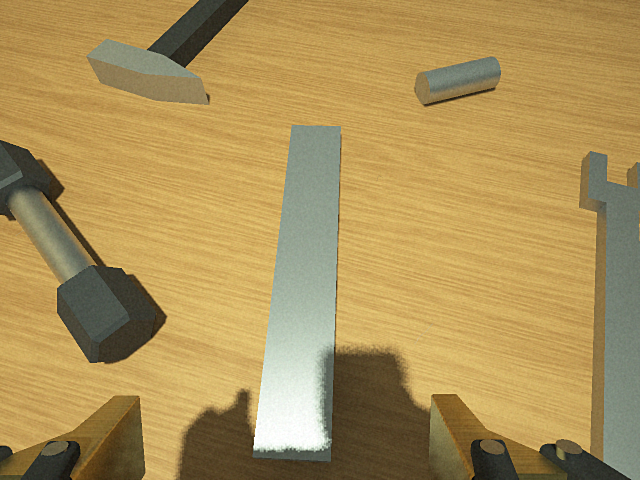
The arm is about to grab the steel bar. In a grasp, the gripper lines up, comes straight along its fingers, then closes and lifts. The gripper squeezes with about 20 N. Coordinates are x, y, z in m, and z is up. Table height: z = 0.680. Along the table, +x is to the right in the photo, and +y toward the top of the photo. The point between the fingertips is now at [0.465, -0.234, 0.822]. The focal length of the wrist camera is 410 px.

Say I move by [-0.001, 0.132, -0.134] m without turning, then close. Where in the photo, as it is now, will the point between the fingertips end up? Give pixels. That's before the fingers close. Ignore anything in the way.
[307, 252]

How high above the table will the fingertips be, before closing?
0.009 m

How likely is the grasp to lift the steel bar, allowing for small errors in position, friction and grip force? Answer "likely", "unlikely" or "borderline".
likely

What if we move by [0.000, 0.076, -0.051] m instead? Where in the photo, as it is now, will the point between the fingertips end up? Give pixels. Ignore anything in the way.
[301, 267]

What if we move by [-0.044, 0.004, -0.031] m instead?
[162, 433]

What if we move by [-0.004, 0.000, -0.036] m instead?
[281, 446]

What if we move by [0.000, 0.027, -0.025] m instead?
[294, 358]

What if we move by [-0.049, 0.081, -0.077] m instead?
[210, 283]

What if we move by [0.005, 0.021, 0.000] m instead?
[304, 355]
